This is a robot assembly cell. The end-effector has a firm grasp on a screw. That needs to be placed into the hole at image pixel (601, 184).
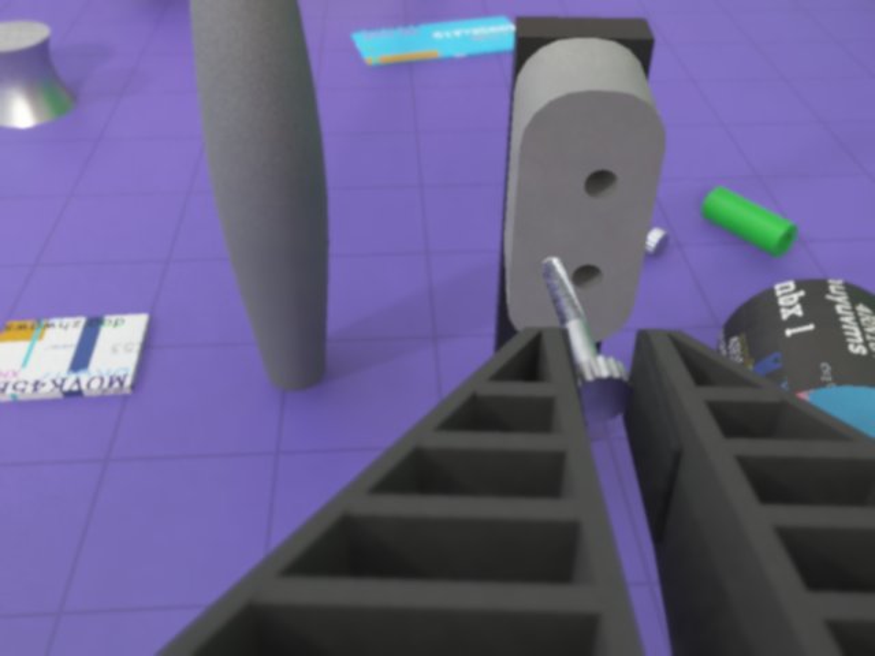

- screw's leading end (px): (552, 265)
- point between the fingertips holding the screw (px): (596, 373)
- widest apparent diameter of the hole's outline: 35 px
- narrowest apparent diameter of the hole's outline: 29 px
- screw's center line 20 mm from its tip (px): (591, 374)
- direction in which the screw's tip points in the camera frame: [-0.11, -0.65, 0.76]
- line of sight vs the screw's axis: 39°
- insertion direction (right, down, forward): [0.03, -0.65, 0.76]
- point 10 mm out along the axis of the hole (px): (610, 226)
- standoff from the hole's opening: 11.0 mm
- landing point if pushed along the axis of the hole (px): (546, 217)
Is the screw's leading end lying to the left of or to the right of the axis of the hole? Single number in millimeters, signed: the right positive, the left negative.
-7.9
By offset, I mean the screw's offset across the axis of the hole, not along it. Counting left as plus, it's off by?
7.9 mm
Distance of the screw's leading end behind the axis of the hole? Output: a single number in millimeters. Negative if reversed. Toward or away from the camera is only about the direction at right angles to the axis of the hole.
3.5
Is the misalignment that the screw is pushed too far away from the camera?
Yes
